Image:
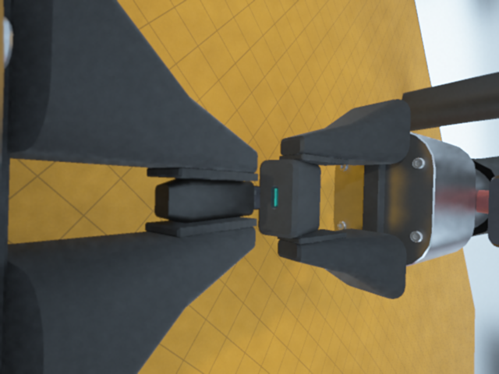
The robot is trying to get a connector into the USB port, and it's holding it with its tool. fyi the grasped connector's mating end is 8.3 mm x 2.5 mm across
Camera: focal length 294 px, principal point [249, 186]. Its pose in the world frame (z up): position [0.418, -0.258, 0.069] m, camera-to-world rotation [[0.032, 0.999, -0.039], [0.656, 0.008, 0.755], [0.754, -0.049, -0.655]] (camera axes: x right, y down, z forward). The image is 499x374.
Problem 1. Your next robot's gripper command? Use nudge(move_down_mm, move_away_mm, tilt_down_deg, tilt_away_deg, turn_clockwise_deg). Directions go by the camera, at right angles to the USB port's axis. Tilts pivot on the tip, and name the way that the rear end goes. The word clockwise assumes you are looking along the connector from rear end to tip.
nudge(0.0, 0.0, 0, 0, 0)
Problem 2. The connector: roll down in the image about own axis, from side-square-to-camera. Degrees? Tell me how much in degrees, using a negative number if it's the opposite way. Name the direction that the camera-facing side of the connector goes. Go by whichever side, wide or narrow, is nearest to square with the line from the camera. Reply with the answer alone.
4
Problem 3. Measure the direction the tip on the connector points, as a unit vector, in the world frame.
[0.00, 0.99, -0.11]
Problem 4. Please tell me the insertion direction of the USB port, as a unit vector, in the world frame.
[0.00, 0.99, -0.11]
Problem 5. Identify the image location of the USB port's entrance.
[274, 197]
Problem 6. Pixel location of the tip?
[257, 197]
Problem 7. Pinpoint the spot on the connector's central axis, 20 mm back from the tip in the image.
[219, 199]
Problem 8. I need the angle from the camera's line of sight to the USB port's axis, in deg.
30
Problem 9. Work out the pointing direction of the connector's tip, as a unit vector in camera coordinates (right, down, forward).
[0.57, 0.01, 0.82]
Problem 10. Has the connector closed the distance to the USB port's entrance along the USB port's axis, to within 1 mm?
no
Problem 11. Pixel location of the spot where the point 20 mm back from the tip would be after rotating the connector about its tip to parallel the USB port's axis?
[219, 198]
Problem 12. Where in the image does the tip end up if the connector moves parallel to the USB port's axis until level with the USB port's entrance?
[274, 197]
